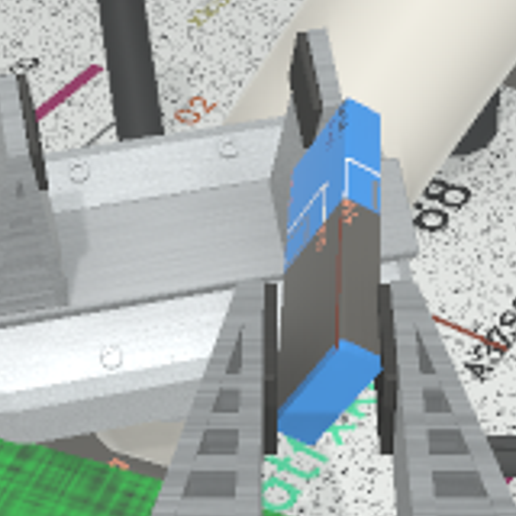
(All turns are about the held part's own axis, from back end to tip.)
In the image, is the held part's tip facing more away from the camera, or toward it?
away
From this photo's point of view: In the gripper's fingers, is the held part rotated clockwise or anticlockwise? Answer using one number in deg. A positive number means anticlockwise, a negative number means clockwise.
-30
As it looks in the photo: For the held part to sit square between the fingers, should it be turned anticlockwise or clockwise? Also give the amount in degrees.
anticlockwise, 30 degrees
